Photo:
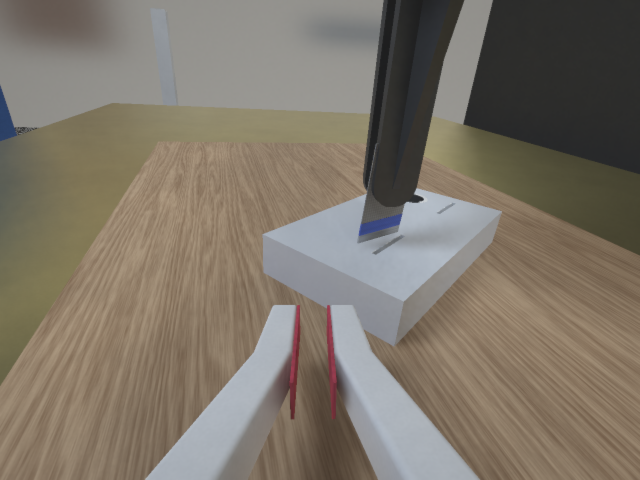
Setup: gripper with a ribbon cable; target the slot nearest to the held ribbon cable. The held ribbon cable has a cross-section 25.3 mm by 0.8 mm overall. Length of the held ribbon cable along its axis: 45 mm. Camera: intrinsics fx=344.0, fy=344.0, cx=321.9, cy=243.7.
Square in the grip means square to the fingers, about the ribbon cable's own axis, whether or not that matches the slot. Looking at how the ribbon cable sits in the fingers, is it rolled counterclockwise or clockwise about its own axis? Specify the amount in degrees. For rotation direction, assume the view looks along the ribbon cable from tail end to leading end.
21 degrees counterclockwise
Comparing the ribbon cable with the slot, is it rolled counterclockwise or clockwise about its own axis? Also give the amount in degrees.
15 degrees clockwise
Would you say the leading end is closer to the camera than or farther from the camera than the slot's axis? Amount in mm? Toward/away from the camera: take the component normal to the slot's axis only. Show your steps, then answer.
Leading end at x=378, y=237, slot at x=389, y=244
Gap along the axis ≈ 2.1 mm
Pushed straight in, it lands at x=377, y=241
Its miss has a component of 1.1 px farther from the camera
Scale that way ≈ 0.93 px/mm
Offset = 1.1 / 0.93 = 1.2 mm
Answer: 1.2 mm farther
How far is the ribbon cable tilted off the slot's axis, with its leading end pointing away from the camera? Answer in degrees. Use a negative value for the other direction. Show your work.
Leading end at x=378, y=237
10 mm back along its center line: x=382, y=218
If it were straight, that would be at x=381, y=217
The difference has a component of 0.6 px closer to the camera
At about 0.82 px/mm, that's 0.6 / 0.82 = 0.7 mm
Its tail end leans asin(0.7 / 10) = 4° that way, so its leading end points farther from the camera
Answer: 4
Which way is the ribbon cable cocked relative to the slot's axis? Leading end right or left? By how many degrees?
3 degrees left
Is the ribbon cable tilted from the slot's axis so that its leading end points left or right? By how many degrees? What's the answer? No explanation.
3 degrees left
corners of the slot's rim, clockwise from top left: x=371, y=252, x=400, y=234, x=404, y=236, x=375, y=254
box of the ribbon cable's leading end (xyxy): [357, 231, 397, 243]
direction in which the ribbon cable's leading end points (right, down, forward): [-0.11, 0.84, 0.53]
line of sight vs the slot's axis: 64 degrees
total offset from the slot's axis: 5.5 mm
